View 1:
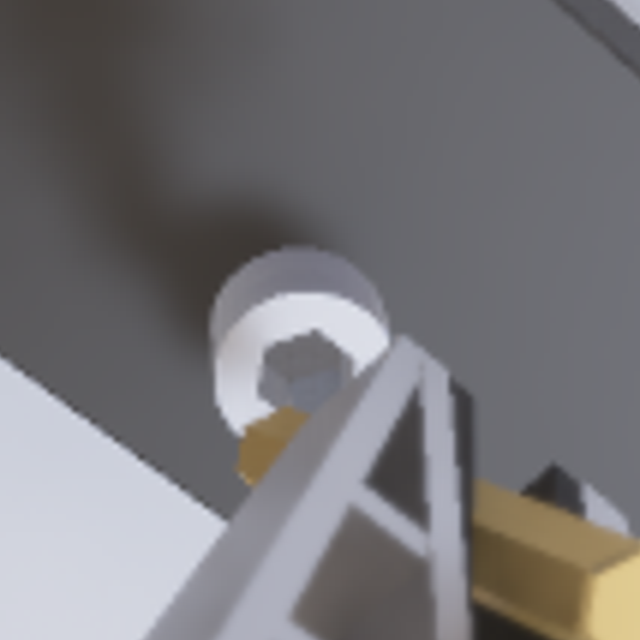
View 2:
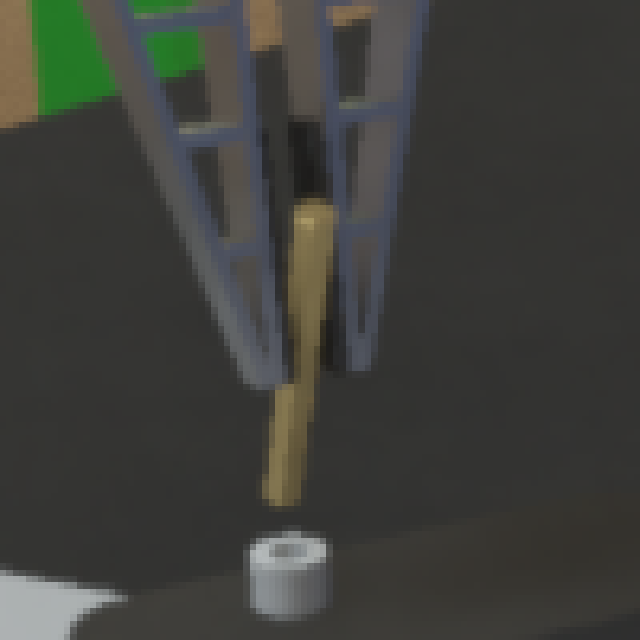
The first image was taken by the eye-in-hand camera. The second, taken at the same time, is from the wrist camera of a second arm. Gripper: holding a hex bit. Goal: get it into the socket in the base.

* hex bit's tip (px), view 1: (278, 452)
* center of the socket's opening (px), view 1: (306, 377)
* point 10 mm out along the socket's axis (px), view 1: (317, 446)
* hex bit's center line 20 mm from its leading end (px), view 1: (398, 505)
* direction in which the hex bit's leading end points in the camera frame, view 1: [-0.44, -0.14, 0.89]
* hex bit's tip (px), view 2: (282, 495)
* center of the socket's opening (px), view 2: (288, 551)
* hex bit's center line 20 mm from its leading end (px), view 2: (295, 386)
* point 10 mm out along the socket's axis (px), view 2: (285, 485)
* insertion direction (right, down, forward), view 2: [0.04, 0.89, 0.45]
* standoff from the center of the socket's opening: 0.0074 m
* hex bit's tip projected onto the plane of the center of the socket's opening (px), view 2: (285, 544)
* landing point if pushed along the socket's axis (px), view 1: (271, 401)

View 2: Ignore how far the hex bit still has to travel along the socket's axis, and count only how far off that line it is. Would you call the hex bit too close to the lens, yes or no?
No

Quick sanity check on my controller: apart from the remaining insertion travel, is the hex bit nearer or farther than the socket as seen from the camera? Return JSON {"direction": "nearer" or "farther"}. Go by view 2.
{"direction": "farther"}

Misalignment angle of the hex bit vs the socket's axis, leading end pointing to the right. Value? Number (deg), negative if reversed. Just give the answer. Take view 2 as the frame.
-7

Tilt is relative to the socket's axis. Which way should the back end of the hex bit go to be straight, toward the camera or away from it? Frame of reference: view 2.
Away from the camera, by 20°.

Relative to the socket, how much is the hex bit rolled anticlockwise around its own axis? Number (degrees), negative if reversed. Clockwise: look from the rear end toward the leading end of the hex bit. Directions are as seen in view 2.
-1
